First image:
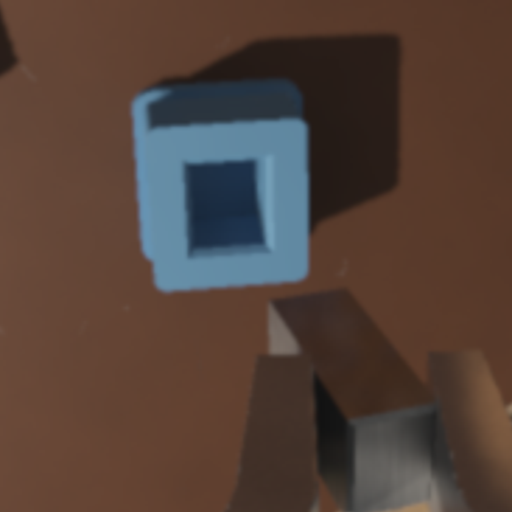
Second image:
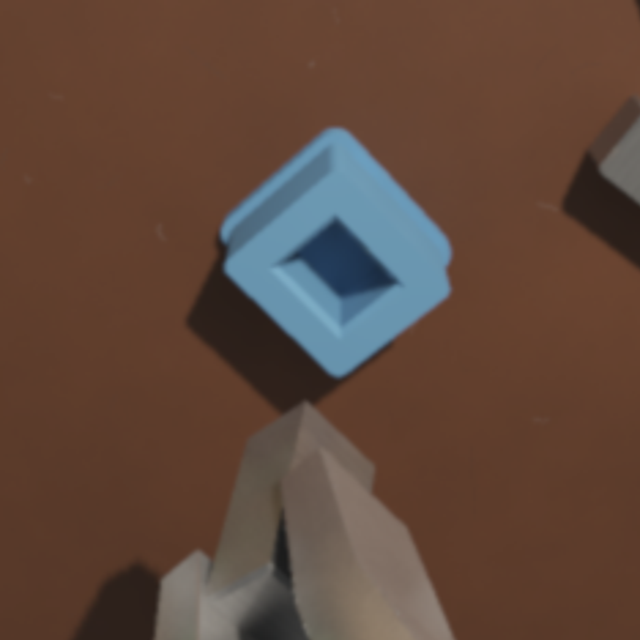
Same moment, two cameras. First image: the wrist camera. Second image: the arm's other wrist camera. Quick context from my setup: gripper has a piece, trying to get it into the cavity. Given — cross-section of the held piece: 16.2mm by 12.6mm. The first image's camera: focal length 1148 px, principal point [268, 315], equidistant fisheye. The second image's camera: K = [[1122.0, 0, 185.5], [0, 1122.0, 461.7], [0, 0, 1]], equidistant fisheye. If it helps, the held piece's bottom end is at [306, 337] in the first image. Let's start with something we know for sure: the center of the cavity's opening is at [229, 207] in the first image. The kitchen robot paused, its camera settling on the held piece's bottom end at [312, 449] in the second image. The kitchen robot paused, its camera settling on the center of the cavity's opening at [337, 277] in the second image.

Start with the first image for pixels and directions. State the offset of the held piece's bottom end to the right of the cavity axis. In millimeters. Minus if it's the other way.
6.4
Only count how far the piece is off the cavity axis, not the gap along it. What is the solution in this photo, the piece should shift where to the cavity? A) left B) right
A
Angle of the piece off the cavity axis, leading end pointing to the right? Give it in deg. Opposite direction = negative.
-9
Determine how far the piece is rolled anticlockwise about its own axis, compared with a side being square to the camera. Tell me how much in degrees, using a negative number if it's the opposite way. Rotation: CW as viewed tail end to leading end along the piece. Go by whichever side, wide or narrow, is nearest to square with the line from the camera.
-29
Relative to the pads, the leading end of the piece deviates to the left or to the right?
Left
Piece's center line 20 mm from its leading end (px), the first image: [351, 403]
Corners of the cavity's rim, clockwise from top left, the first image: [189, 165], [265, 160], [267, 246], [193, 252]
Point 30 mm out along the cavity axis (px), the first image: [247, 274]
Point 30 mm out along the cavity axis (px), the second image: [340, 350]
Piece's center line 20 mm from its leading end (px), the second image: [294, 537]
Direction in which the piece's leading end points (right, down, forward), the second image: [0.21, -0.65, 0.73]
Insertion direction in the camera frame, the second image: [0.10, -0.56, 0.82]
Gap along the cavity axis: 54.1 mm
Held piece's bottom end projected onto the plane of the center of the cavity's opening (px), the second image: [314, 298]
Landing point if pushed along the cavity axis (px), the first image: [261, 203]
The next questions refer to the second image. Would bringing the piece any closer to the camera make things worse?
No
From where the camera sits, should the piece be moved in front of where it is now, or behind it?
in front
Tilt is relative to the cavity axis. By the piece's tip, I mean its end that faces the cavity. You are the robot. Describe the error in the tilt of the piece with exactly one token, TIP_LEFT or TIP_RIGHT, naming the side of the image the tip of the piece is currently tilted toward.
TIP_RIGHT
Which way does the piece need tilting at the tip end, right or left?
Left
